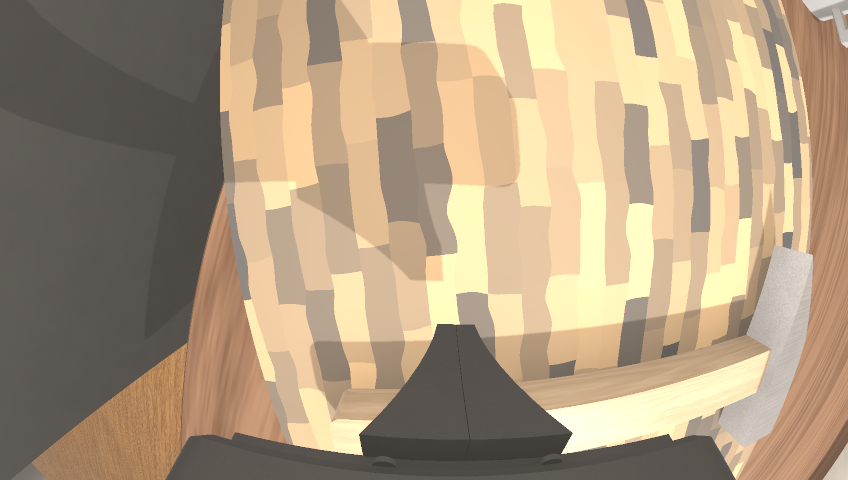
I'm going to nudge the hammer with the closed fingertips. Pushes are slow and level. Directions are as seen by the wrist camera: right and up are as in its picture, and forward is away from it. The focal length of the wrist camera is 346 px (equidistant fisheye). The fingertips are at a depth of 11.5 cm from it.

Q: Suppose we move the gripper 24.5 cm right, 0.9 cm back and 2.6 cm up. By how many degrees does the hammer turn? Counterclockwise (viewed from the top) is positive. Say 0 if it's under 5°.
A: -31

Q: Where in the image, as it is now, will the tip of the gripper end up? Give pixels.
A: [831, 251]

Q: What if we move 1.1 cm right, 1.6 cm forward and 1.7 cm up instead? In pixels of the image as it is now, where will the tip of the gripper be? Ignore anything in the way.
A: [480, 280]
